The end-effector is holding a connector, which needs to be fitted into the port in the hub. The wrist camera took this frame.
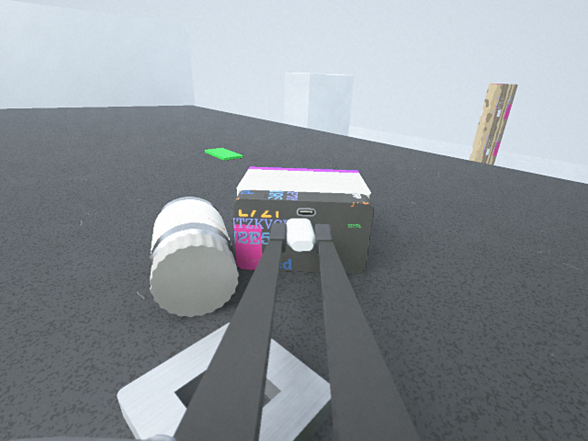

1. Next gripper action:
Swing the connector's rear end 4° to the left and 7° away from the viewer, pivoting on its tip. Shift the connector 4.4 mm to the right and 2.0 mm toward the viewer. Then guide it straight in.
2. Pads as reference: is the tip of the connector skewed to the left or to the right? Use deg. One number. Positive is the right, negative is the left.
-4
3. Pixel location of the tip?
(297, 220)
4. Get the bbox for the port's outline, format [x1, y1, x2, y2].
[298, 209, 314, 215]
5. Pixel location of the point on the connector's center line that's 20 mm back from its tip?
(300, 233)
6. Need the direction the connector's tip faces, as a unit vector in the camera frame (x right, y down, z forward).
[-0.05, -0.30, 0.95]
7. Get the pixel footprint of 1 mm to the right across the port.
1.9
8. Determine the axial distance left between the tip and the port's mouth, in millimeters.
6.7
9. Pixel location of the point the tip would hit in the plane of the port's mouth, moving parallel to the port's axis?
(298, 215)
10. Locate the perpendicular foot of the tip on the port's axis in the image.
(306, 217)
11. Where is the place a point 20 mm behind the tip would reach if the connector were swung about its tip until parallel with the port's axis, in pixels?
(297, 238)
